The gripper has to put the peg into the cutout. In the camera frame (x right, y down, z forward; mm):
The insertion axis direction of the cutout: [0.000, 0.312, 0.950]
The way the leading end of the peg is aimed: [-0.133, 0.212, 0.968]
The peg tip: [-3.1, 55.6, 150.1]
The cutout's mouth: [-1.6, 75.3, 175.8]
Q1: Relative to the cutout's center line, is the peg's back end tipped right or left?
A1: Right
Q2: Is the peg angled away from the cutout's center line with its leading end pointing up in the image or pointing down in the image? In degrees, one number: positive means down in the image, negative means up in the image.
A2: -6
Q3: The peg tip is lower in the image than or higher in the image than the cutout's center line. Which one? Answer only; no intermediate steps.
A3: Higher
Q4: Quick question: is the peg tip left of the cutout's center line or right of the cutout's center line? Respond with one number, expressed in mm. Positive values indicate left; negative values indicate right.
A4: 1.5
